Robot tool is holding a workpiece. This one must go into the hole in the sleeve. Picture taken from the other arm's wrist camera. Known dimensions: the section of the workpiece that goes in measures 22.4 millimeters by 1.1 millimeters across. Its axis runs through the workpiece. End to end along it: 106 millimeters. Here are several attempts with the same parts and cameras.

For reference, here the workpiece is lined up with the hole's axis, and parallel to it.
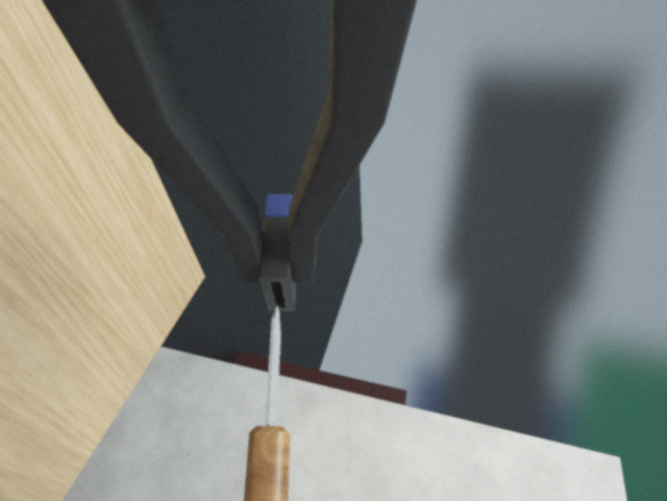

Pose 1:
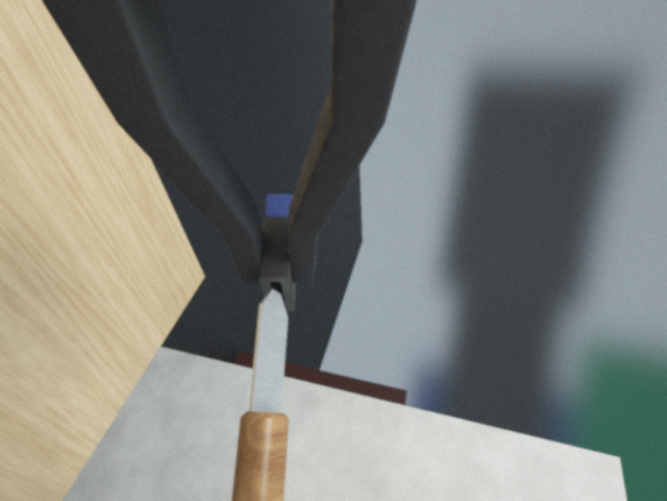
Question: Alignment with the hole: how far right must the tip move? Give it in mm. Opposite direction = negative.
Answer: 1

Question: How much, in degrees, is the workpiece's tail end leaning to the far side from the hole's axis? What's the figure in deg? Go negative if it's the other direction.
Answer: 9

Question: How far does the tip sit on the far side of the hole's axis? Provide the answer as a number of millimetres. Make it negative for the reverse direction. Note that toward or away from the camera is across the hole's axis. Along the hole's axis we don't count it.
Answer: -6
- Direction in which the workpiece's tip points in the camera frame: [0.04, -0.93, 0.35]
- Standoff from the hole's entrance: 1 mm

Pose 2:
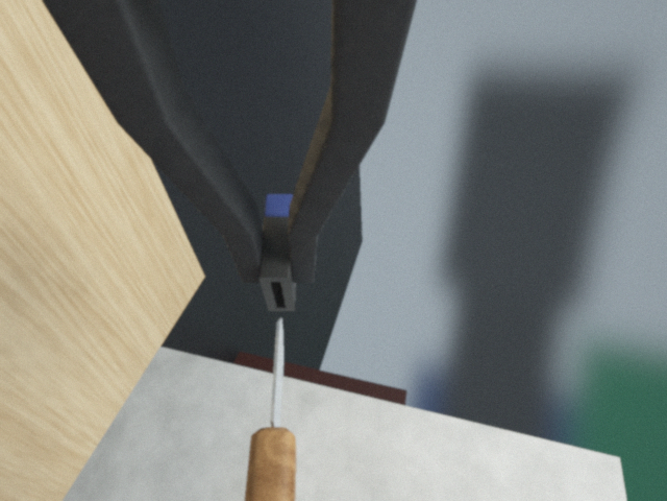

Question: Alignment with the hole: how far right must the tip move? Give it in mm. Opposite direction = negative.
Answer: -2

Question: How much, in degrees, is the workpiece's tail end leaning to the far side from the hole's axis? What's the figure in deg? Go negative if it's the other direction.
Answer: -18

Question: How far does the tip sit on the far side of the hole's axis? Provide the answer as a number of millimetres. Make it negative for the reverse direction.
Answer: -2
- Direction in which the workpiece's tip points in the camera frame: [-0.03, -0.68, 0.73]
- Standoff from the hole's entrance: 13 mm

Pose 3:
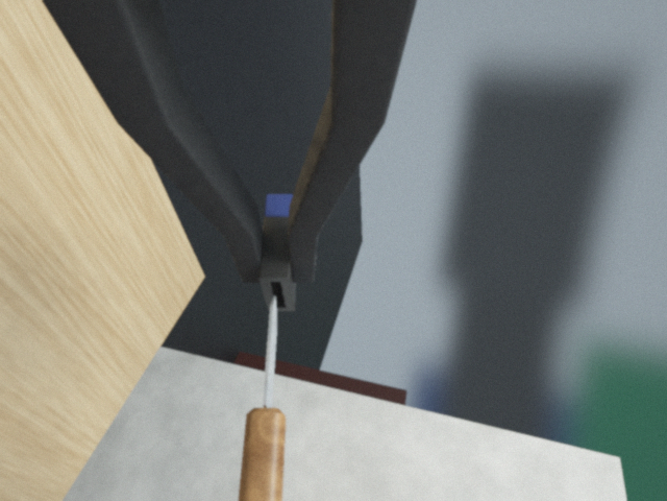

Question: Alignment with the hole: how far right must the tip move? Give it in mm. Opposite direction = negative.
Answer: 1

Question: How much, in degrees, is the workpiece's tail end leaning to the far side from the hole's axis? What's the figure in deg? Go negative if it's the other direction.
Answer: -2

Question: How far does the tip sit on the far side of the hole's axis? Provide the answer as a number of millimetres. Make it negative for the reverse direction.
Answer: 3
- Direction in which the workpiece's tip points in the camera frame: [0.00, -0.85, 0.52]
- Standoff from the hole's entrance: 0 mm

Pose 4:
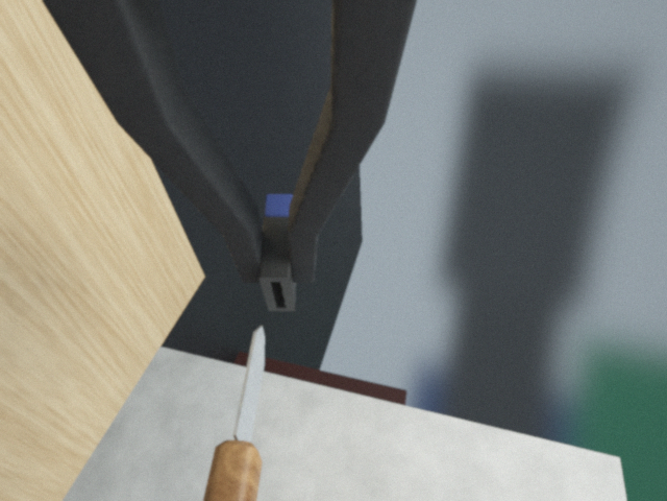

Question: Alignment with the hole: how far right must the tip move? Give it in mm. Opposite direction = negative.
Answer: 5

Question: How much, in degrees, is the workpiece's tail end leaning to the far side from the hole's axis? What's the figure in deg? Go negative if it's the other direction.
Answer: -14

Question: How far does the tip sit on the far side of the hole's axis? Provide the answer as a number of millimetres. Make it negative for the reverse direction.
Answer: 1
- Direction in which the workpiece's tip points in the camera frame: [0.06, -0.72, 0.69]
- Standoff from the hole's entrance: 15 mm

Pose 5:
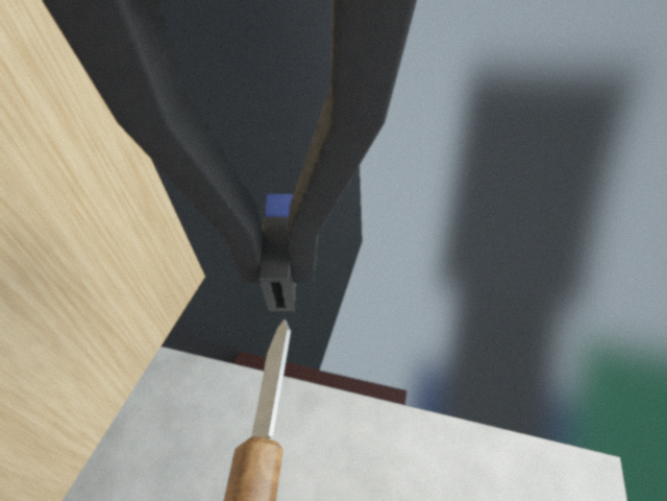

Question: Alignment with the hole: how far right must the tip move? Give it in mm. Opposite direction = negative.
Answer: -2

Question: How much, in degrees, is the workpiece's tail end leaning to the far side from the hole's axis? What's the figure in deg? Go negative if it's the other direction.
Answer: -9

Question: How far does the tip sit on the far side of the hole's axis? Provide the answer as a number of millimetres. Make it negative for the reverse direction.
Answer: 0
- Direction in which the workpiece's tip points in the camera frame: [0.10, -0.78, 0.62]
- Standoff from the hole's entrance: 12 mm

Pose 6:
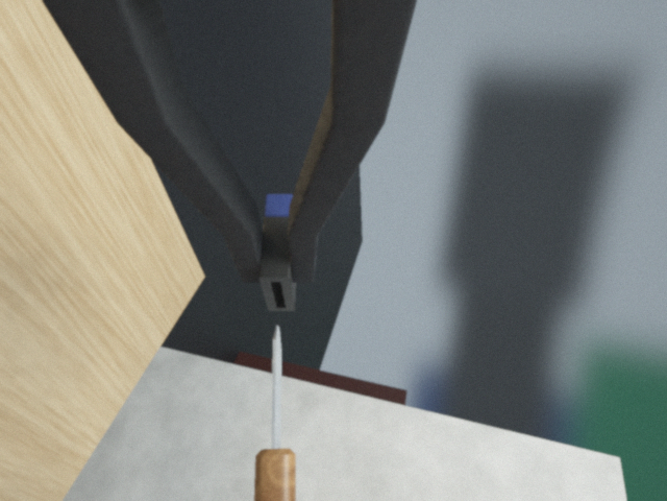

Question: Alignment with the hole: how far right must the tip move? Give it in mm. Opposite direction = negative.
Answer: -1

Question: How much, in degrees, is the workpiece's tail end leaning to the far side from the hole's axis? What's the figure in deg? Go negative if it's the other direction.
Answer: 4

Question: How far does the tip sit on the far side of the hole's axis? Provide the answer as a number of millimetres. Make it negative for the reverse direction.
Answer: 4
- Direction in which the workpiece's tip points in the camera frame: [-0.03, -0.91, 0.42]
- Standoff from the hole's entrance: 12 mm

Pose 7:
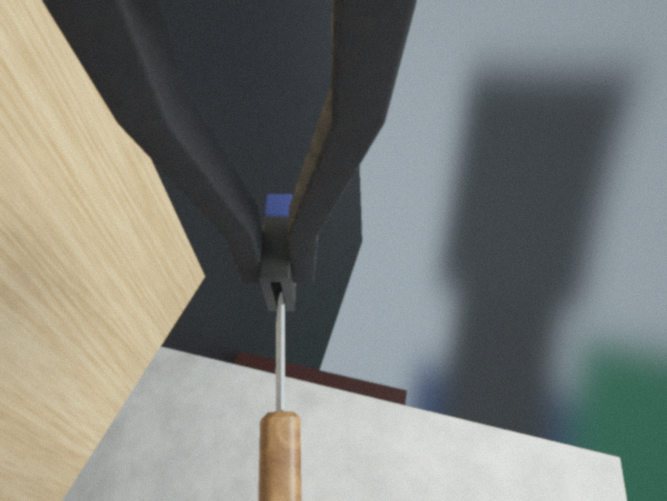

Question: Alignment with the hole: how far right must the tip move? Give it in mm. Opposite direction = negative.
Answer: -1

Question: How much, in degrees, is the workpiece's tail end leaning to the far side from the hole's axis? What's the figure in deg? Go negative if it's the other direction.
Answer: 2

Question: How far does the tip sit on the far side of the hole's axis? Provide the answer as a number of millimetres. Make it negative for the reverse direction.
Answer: -3
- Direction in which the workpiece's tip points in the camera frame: [-0.04, -0.90, 0.44]
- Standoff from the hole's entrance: 1 mm
